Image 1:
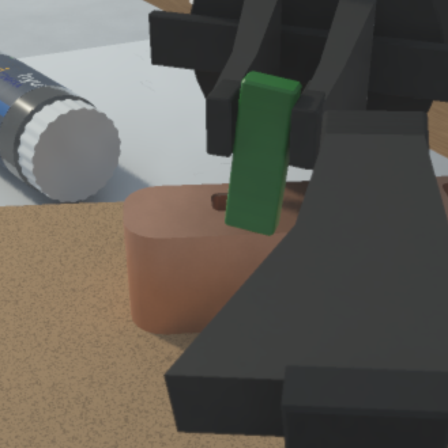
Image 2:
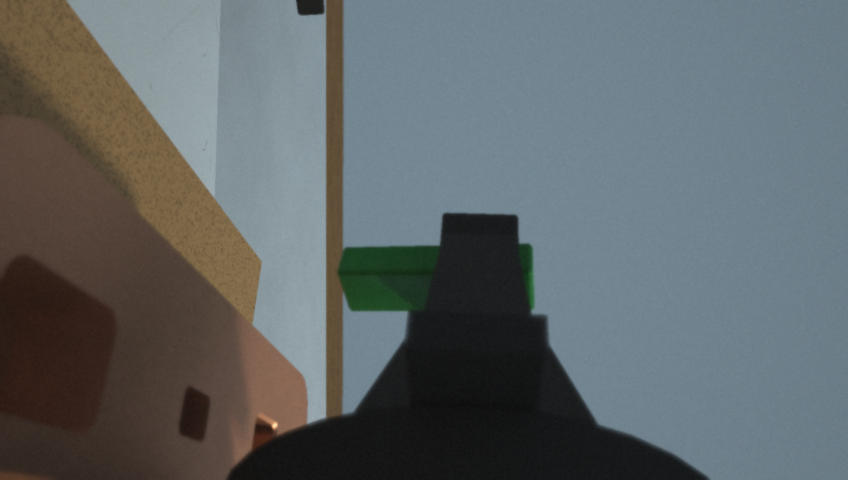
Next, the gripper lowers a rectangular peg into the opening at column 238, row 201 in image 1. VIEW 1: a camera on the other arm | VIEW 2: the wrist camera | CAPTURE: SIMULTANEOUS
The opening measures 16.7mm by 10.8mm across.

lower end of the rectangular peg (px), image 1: (251, 224)
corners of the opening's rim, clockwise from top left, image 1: (212, 194), (261, 192), (265, 208), (214, 210)
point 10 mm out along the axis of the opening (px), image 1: (238, 174)
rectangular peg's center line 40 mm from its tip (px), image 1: (270, 94)
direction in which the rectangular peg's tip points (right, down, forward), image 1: [-0.15, 0.82, 0.55]
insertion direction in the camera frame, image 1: [-0.05, 0.82, 0.57]
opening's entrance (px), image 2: (264, 446)
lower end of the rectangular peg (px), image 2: (346, 279)
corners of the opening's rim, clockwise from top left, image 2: (257, 414), (277, 426), (271, 476), (249, 469)
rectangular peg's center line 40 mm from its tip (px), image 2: (516, 277)
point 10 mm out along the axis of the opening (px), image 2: (310, 448)
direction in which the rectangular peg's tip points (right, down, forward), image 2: [-0.98, 0.02, 0.18]
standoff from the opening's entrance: 14.1 mm
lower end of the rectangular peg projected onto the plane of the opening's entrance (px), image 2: (287, 277)
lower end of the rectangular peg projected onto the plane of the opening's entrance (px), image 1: (251, 265)

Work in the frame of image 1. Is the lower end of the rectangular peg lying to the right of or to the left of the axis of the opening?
right

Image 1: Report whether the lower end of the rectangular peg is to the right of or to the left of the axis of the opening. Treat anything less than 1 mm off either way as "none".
right

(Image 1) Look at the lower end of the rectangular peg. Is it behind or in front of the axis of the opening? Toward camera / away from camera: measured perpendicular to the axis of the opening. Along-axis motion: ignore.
in front

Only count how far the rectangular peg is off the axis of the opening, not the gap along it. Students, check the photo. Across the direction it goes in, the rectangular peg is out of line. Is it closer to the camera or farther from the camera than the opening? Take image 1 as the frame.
Closer

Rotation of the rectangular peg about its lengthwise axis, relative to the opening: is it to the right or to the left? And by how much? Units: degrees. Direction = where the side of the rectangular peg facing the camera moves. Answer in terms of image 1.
left, 22°

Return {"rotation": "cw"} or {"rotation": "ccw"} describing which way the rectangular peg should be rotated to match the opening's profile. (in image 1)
{"rotation": "ccw"}

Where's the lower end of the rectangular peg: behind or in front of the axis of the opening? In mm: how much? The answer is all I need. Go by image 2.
behind, 8.7 mm

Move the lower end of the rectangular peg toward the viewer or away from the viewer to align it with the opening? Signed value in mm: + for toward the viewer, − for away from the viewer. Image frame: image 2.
8.7

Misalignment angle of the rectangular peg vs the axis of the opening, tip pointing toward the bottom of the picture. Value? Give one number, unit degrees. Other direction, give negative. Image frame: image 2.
1

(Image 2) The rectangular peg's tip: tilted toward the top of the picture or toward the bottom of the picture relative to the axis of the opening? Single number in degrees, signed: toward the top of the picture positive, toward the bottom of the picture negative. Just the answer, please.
-1
